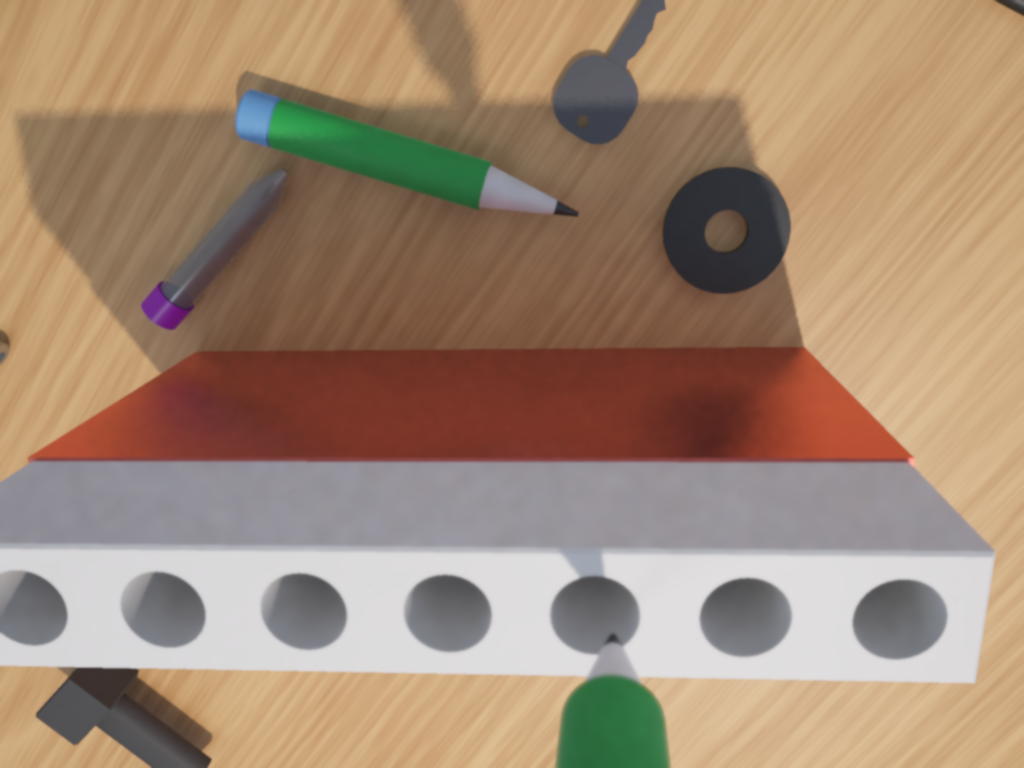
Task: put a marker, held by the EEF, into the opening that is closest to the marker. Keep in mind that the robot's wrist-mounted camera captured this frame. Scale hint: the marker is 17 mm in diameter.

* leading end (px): [613, 637]
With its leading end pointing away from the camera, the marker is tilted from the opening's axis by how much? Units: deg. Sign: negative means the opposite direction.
10
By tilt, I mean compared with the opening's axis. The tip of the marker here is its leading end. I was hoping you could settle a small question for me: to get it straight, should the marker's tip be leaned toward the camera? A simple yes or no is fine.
Yes
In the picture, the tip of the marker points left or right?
right
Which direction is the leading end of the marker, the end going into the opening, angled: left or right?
right
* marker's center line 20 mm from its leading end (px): [613, 684]
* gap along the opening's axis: 6.9 mm
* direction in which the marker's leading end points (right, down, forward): [0.11, -0.14, 0.98]
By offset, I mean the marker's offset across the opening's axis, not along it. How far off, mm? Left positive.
-3.5 mm
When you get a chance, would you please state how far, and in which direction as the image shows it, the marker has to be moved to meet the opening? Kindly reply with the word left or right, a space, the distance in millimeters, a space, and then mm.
left 3.5 mm
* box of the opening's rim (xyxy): [549, 576, 640, 654]
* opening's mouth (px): [594, 616]
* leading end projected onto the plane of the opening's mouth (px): [611, 618]
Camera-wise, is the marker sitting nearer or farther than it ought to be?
farther
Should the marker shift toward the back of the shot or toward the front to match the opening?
Toward the front
